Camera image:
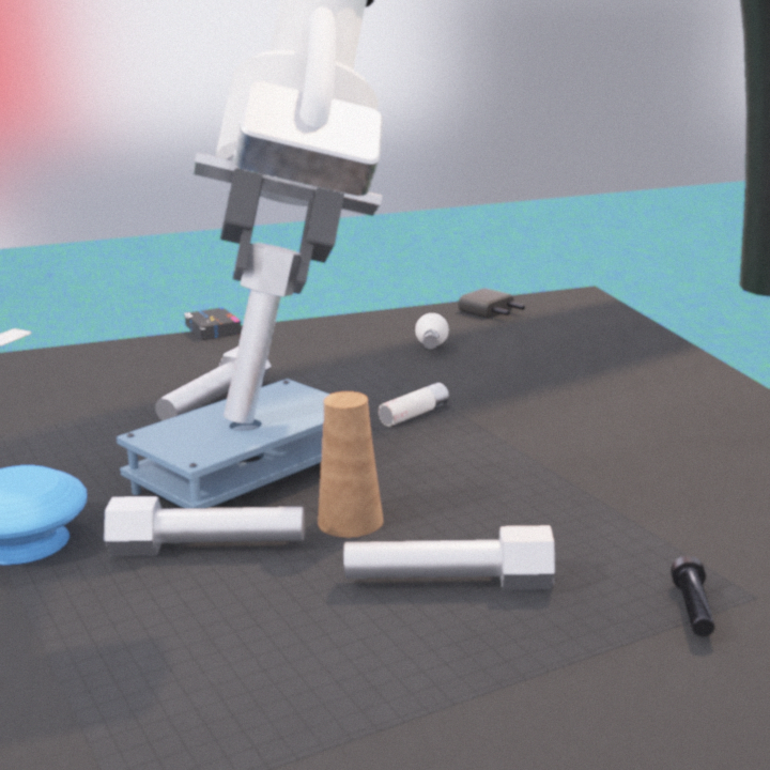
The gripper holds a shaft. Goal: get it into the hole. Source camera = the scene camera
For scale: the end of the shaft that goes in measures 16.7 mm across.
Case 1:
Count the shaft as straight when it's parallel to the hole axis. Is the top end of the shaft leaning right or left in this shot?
Right.

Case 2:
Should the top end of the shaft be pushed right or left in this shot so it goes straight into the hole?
Left.

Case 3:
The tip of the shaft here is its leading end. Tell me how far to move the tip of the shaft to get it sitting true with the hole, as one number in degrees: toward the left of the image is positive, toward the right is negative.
-16°

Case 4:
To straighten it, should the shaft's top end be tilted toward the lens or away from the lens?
Toward the lens, 8 degrees.

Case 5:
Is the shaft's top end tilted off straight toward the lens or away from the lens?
Away from the lens, 8 degrees.

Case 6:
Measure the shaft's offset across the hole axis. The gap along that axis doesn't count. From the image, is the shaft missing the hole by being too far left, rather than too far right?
Yes

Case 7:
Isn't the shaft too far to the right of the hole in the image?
No
